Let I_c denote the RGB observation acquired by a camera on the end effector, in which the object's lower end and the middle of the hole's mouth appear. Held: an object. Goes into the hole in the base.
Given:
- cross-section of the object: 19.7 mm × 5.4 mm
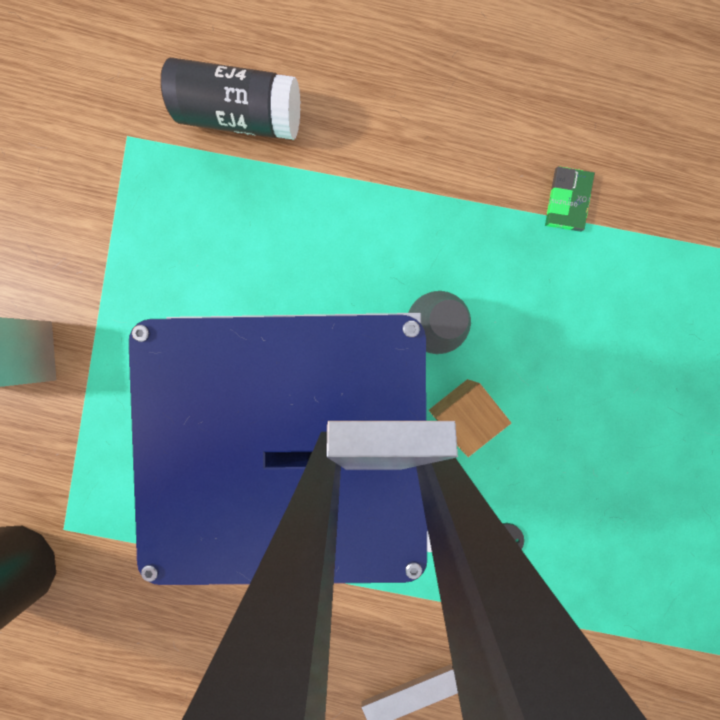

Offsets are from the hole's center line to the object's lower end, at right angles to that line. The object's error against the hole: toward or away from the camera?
Toward
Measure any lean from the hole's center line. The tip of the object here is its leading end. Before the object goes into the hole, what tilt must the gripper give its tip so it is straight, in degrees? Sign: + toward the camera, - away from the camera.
+19°
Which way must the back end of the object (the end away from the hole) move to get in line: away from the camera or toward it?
Away from the camera
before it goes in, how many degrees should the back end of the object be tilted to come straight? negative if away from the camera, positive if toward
-19°
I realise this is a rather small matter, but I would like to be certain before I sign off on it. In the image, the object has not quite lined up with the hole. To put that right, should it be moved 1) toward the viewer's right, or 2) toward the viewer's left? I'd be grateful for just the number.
2
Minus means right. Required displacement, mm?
29.5 mm
